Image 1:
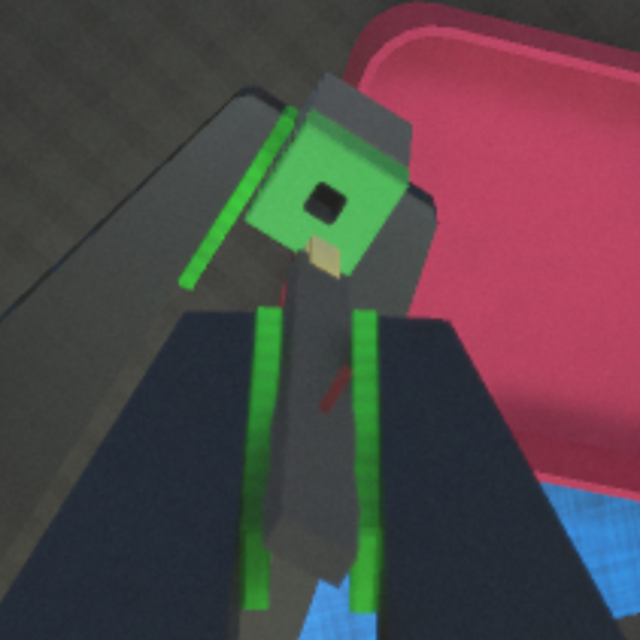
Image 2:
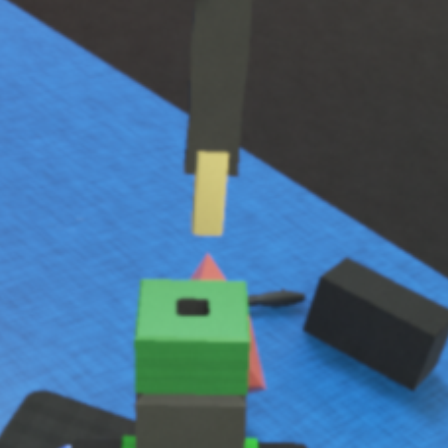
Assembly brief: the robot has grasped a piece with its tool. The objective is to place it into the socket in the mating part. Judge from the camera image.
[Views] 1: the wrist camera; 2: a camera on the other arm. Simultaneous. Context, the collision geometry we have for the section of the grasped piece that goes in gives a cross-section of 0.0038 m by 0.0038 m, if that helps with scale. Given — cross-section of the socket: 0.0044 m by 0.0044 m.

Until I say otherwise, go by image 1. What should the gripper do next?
Swing the piece's tail end 3° left and 2° away from the camera, pivoting on its tip. Move the piece 0.8 mm left and 2.7 mm towards the camera. Then slide it straight in.
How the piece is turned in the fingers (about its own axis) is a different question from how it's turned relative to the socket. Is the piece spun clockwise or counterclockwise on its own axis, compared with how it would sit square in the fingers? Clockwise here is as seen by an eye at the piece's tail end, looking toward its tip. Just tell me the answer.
clockwise
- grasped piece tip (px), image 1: [318, 255]
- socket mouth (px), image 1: [325, 203]
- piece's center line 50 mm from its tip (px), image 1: [314, 406]
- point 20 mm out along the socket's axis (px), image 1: [313, 248]
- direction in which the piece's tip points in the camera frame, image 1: [0.02, -0.14, 0.99]
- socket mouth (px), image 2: [192, 307]
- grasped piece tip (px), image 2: [206, 229]
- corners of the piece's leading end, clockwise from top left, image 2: [191, 222], [221, 223], [222, 236], [191, 235]
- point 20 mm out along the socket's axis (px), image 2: [195, 171]
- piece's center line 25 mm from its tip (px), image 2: [220, 32]
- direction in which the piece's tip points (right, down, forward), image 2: [-0.06, 0.88, 0.47]
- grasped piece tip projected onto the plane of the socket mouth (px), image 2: [204, 316]
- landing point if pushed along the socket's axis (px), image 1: [326, 225]
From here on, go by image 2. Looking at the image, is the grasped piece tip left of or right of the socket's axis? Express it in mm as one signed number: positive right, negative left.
1.6
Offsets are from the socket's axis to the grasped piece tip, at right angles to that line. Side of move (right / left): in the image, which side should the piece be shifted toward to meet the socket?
Left
